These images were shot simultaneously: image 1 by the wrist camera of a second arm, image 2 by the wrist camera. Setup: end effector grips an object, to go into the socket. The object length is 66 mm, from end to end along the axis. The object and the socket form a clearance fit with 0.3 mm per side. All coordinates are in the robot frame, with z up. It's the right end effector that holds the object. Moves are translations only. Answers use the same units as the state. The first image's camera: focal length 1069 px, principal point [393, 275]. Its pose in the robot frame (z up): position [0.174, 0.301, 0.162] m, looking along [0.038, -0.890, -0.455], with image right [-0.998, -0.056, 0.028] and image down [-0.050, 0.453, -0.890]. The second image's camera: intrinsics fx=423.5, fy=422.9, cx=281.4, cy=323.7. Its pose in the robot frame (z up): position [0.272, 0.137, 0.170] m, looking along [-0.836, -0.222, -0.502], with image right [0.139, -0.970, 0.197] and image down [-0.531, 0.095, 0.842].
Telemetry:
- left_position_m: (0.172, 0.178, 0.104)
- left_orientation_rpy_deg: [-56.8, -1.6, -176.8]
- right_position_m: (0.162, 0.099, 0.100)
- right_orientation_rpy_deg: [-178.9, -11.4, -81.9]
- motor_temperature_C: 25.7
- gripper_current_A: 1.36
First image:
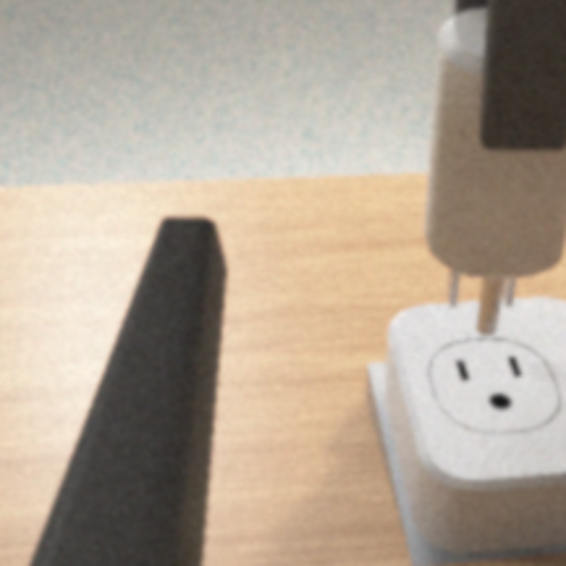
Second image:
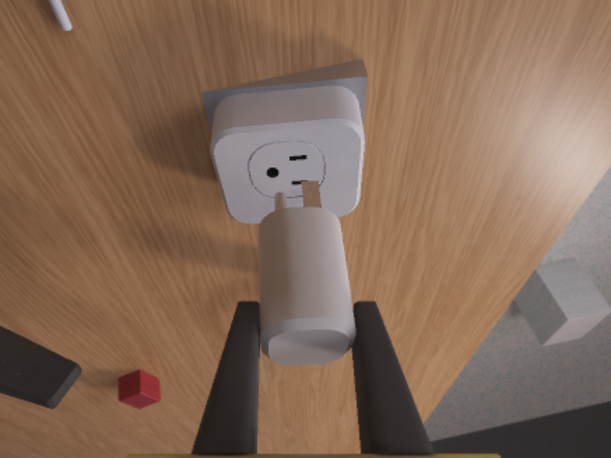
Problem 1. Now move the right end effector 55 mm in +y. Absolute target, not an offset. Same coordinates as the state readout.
(0.162, 0.154, 0.100)

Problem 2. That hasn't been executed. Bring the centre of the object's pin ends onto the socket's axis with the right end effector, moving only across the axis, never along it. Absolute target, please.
(0.157, 0.101, 0.099)
